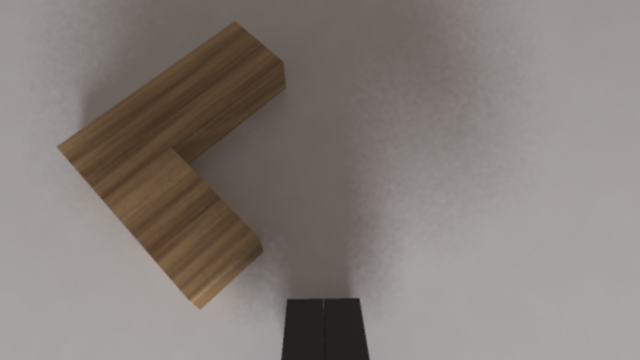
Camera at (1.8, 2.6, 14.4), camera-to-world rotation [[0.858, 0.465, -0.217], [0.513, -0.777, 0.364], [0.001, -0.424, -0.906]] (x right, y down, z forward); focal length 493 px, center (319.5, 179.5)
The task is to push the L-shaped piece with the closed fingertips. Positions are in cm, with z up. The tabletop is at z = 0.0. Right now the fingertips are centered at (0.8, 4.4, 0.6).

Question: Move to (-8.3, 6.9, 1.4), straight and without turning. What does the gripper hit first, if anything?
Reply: The L-shaped piece

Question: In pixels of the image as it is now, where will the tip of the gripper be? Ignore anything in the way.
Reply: (116, 101)
